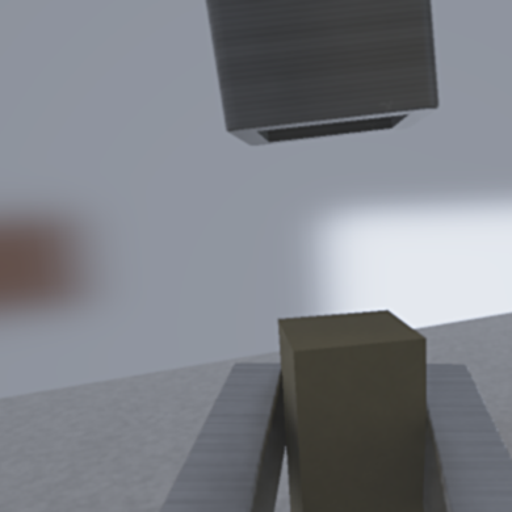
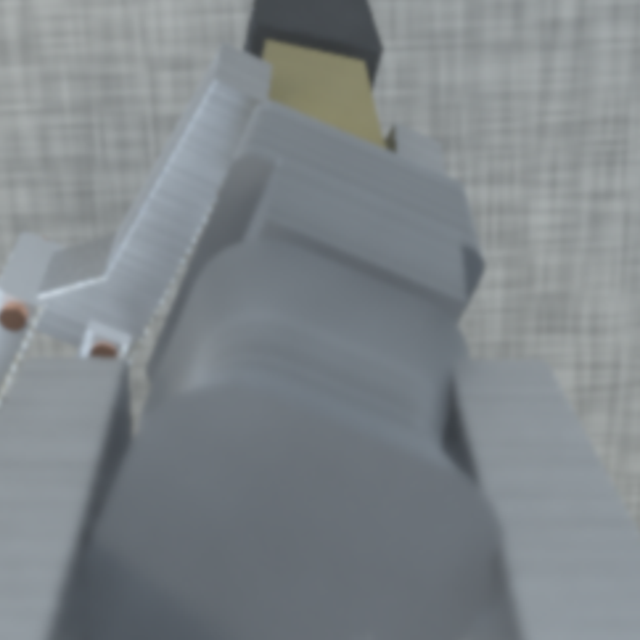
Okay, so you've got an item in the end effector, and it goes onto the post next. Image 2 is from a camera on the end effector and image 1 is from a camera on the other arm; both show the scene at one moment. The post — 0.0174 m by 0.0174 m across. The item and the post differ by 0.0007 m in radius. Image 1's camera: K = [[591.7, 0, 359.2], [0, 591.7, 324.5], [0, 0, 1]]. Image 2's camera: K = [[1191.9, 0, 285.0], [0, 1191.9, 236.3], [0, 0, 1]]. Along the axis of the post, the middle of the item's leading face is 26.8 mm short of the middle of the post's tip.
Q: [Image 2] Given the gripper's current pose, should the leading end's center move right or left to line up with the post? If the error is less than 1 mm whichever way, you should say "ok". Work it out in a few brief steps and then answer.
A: Leading end at x=321, y=240, post at x=308, y=197
Gap along the axis ≈ 26.8 mm
Pushed straight on, it lands at x=316, y=165
Its miss has a component of 9.3 px right
Scale that way ≈ 7.37 px/mm
Offset = 9.3 / 7.37 = 1.3 mm
=> Left

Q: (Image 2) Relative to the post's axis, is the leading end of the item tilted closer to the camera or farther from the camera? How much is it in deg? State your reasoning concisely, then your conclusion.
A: Leading end at x=321, y=240
50 mm back along its center line: x=294, y=454
If it were straight, that would be at x=337, y=489
The difference has a component of 35.2 px closer to the camera
At about 11.45 px/mm, that's 35.2 / 11.45 = 3.1 mm
Its rear end leans asin(3.1 / 50) = 4° that way, so its leading end points farther from the camera
=> Farther, 4°

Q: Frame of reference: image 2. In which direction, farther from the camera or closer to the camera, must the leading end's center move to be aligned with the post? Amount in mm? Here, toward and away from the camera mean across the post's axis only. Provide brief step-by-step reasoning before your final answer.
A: Image 2: leading end at x=321, y=240, post at x=308, y=197
Image 1: leading end at x=331, y=129, post at x=346, y=327
Let g be the gap along the axis, d the offset away from image 2's camera, and s the offset to the right in image 2
s ≈ 1.3 mm
In image 2 it looks 4.9 mm out along the axis: 0.34 g + 0.94 d - 0.01 s = 4.9
In image 1 it looks 27.1 mm out along the axis: 0.97 g - 0.23 d + 0.12 s = 27.1
Solving: g = 26.7 mm, d = -4.4 mm
=> Farther, 4.4 mm

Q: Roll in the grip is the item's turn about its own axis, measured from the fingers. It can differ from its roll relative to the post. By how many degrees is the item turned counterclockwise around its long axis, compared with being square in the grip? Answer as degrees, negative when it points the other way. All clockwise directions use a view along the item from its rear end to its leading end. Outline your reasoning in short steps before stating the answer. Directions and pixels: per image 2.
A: Across its leading end, its midline runs from x=217, y=196 to x=423, y=283
Square in the fingers, that would run from x=210, y=237 to x=433, y=243
So it's rolled about 23° clockwise
=> -23

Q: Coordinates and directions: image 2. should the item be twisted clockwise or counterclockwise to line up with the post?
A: counterclockwise

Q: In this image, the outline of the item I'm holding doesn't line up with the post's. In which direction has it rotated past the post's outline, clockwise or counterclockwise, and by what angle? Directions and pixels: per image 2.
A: Clockwise, 10°.
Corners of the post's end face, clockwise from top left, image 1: x=277, y=318, x=388, y=309, x=426, y=338, x=293, y=351
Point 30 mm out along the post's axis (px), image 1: x=338, y=101
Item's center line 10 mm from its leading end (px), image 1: x=322, y=51
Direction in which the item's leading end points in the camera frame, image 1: [0.11, 0.97, 0.23]
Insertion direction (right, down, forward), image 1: [0.03, 0.97, 0.25]
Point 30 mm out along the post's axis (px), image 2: x=312, y=288
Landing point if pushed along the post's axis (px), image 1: x=339, y=319
